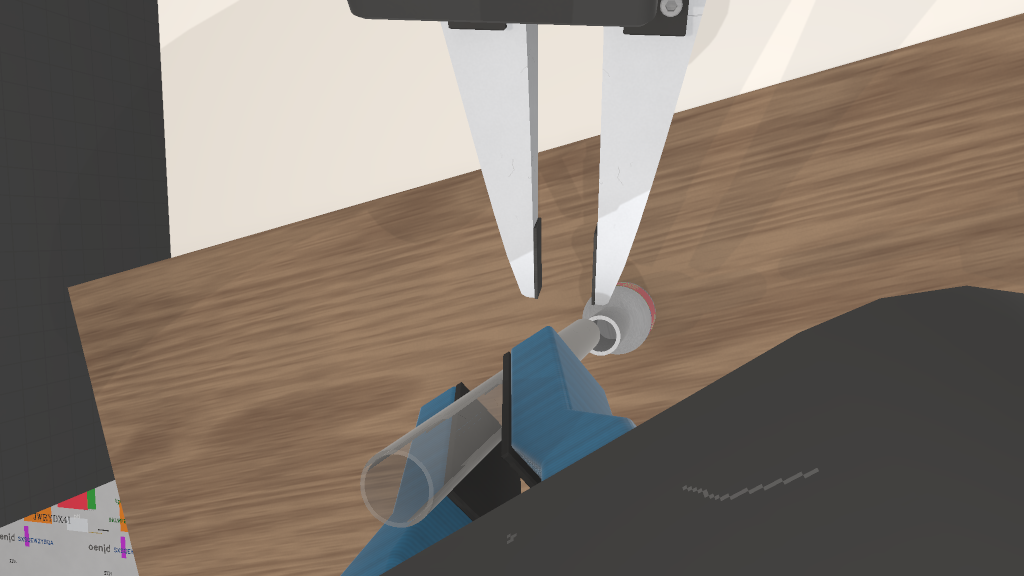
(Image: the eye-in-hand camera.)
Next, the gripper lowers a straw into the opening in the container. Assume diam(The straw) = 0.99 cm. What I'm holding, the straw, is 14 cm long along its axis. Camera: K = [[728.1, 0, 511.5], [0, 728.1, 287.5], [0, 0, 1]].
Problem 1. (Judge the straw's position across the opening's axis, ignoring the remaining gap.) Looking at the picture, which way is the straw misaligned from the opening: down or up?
Up

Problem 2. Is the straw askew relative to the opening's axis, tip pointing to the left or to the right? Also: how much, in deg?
0 deg

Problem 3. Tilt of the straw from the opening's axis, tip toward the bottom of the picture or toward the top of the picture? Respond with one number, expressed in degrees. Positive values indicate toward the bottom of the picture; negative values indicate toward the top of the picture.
0
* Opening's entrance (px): [600, 335]
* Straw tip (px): [584, 334]
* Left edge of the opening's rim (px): [584, 335]
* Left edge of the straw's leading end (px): [568, 333]
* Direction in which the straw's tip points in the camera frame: [0.26, -0.07, 0.96]

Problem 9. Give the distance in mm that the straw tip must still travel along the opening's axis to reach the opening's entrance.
Can't tell exactly from nearly end-on: probably 13 to 39 mm. A look from the side would settle it.
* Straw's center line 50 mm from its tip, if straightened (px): [550, 362]
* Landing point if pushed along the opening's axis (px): [595, 325]
